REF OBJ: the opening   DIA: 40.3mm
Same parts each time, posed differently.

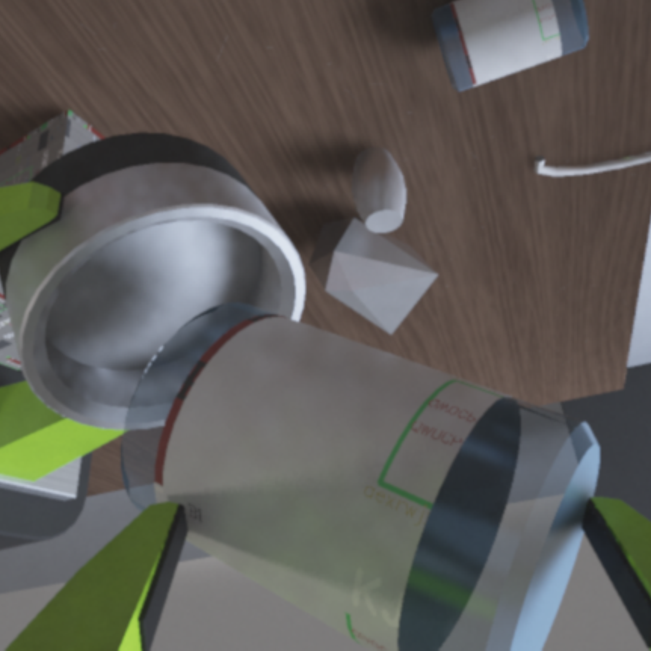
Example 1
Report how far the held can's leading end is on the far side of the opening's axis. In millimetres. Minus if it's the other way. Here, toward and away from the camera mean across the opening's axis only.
+7.1
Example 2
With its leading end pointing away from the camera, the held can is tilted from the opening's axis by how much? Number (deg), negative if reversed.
+5
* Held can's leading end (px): (201, 407)
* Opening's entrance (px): (175, 329)
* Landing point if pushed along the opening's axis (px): (179, 359)

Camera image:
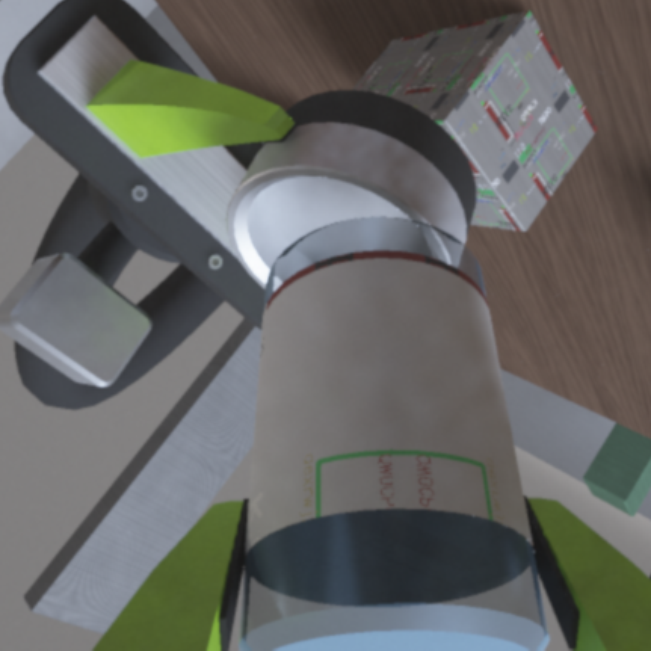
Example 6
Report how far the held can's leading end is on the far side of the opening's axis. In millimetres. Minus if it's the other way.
-17.0
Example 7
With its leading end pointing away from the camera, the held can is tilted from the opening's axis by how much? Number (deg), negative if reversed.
+6
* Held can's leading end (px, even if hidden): (373, 285)
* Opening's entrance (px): (335, 259)
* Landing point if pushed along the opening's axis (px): (397, 223)

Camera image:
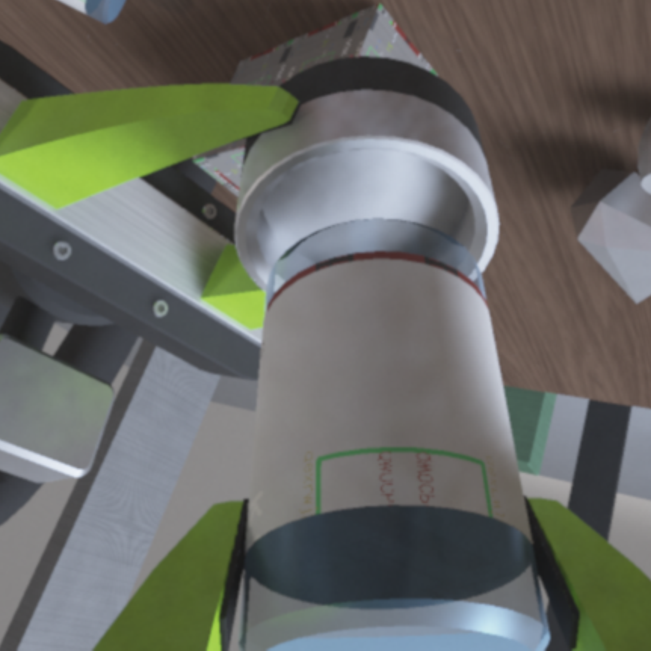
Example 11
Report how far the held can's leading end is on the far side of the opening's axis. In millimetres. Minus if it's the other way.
-1.1
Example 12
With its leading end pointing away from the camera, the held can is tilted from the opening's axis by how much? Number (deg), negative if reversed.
0
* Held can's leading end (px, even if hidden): (373, 288)
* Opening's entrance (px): (366, 244)
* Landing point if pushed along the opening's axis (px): (370, 239)

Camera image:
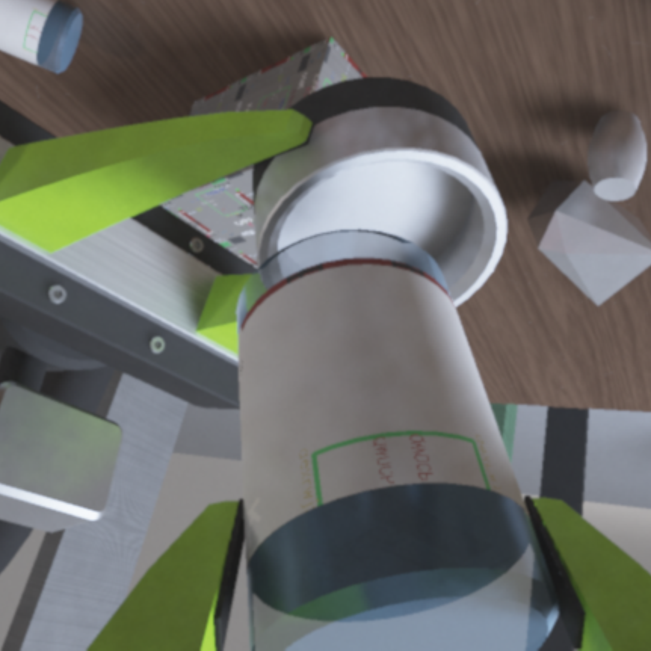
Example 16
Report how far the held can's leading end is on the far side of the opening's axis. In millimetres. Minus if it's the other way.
-3.4
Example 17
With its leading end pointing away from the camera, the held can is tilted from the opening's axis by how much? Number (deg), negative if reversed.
+3
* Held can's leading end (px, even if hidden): (341, 304)
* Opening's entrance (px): (383, 254)
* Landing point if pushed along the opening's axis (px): (332, 252)

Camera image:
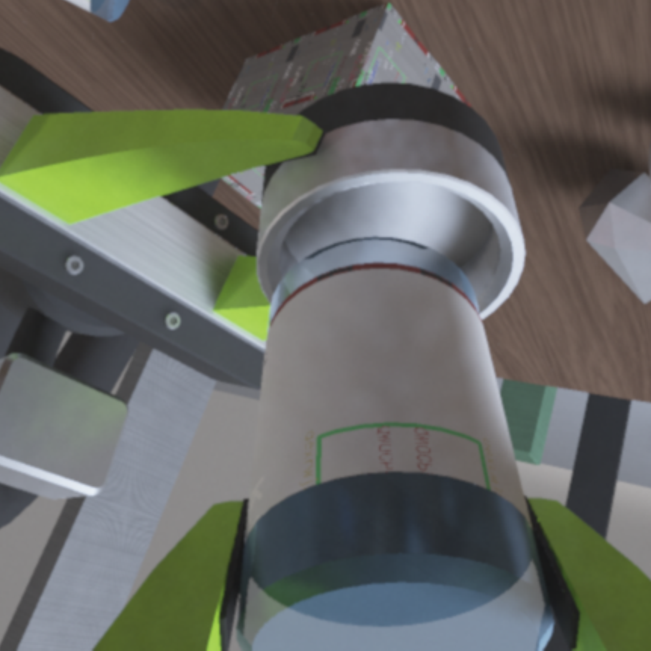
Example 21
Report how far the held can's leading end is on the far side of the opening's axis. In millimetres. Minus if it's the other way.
+3.0
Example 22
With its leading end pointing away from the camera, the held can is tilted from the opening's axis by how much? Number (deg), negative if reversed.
+11
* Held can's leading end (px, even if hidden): (372, 314)
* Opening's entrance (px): (389, 273)
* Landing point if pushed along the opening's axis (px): (371, 284)

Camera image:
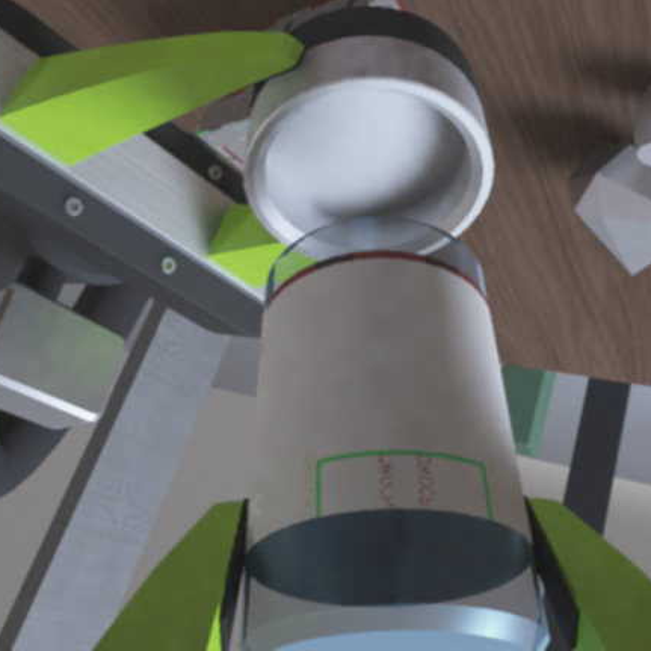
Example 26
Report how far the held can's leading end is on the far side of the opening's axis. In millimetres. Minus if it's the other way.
0.0
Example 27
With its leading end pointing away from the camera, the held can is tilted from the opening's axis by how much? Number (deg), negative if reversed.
0
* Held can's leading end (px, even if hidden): (373, 285)
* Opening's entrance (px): (368, 185)
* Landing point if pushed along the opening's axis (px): (368, 185)

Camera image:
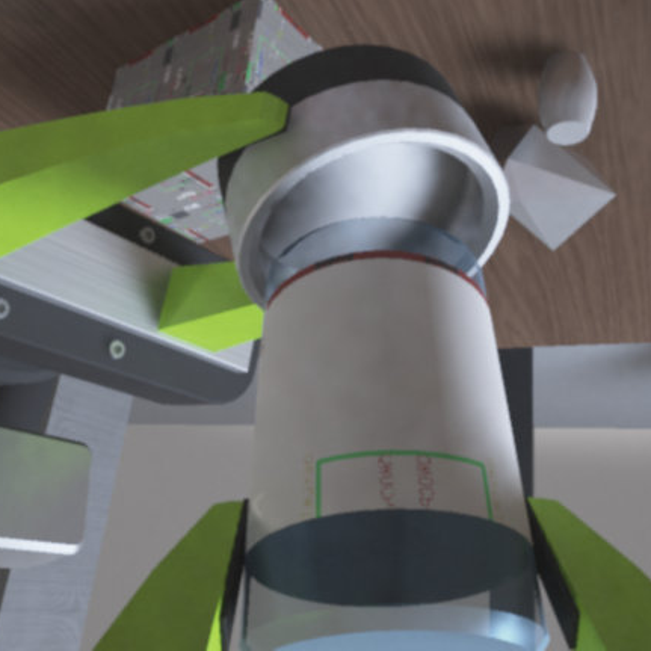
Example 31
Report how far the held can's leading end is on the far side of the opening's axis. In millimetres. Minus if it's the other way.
+3.3
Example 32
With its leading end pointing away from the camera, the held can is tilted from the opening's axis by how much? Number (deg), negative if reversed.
+4
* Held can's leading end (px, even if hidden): (373, 285)
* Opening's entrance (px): (377, 246)
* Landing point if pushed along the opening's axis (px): (365, 263)

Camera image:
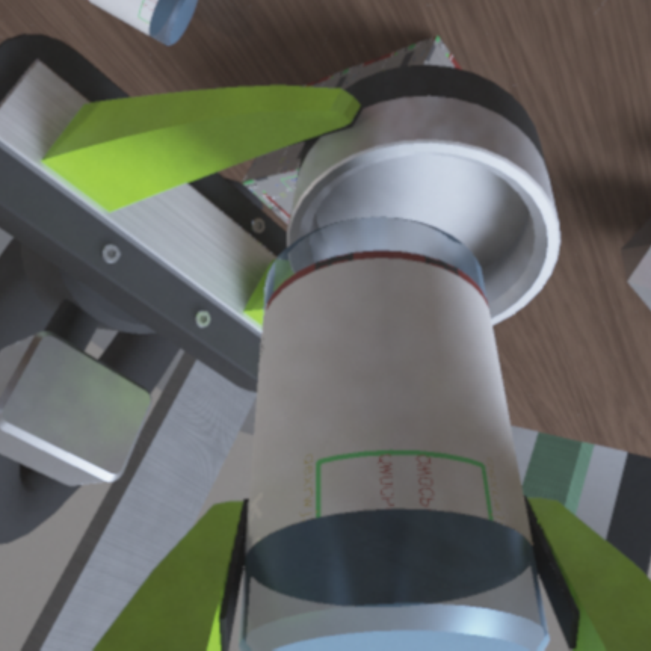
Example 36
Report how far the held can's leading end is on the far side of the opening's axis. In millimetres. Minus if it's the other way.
-0.5
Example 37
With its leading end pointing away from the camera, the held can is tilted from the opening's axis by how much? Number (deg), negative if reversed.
-4
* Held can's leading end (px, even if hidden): (373, 285)
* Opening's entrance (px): (420, 254)
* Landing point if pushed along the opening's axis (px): (375, 252)
